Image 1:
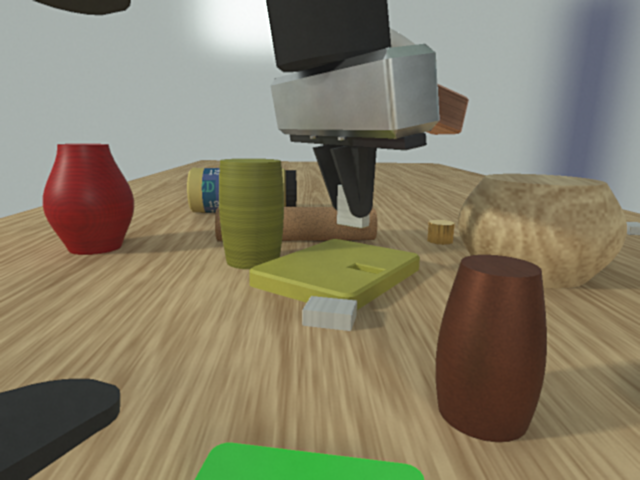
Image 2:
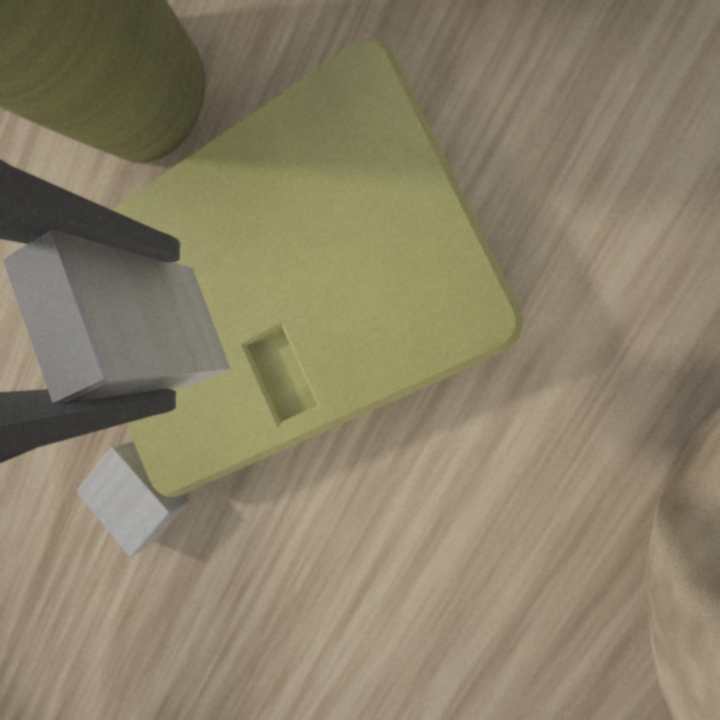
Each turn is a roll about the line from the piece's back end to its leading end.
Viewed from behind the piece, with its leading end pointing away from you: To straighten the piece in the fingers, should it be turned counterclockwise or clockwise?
clockwise
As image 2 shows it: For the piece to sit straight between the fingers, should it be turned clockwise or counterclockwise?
clockwise
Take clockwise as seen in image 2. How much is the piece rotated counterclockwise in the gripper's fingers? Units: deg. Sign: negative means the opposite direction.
25.1
